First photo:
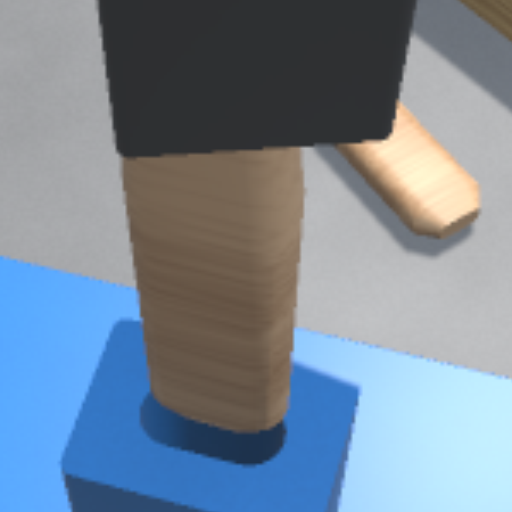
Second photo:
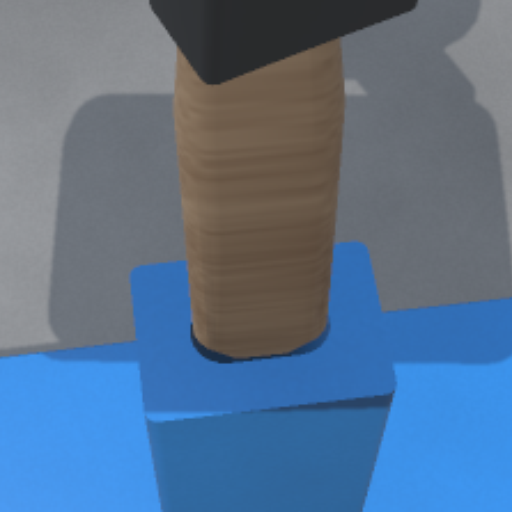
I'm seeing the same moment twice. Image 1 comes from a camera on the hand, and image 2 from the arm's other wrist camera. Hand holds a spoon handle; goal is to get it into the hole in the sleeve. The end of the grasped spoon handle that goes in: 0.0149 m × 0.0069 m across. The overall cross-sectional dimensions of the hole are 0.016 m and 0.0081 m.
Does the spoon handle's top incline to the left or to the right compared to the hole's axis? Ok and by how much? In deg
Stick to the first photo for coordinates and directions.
left, 1°
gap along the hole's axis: 0.3 mm
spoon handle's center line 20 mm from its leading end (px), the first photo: (216, 311)
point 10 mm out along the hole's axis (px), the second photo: (261, 282)
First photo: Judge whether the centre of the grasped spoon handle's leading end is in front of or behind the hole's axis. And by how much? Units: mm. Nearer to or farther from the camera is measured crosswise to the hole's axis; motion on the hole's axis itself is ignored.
behind, 1.6 mm
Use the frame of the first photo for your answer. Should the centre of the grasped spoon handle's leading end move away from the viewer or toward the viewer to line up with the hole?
toward
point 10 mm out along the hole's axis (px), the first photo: (211, 373)
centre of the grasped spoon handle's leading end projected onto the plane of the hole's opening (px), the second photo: (260, 341)
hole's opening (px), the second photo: (260, 327)
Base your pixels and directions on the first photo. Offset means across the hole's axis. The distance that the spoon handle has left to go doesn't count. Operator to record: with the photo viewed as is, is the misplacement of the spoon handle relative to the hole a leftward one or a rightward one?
Rightward
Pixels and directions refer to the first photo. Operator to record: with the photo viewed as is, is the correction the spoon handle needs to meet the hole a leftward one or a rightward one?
Leftward
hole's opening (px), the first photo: (212, 423)
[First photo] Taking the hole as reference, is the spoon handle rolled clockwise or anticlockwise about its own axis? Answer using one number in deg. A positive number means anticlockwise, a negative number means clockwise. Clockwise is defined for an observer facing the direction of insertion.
-1
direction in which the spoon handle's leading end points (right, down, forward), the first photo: [0.04, 0.38, 0.92]
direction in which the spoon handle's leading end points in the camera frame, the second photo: [0.05, 0.49, 0.87]
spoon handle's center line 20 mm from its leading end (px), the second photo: (260, 235)
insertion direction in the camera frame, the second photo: [0.04, 0.43, 0.90]
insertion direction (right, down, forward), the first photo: [0.03, 0.43, 0.90]
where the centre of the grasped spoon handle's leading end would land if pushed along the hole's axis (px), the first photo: (219, 410)
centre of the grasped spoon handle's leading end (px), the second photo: (260, 340)
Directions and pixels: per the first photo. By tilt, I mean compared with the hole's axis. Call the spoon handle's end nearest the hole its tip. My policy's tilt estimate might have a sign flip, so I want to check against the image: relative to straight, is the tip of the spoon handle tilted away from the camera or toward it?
The tip is tilted away from the camera.
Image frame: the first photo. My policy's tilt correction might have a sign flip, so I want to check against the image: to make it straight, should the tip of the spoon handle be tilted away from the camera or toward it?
The tip should be tilted toward the camera.
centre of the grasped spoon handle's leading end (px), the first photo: (219, 408)
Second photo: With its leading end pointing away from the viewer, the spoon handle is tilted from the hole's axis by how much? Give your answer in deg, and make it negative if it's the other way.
-3
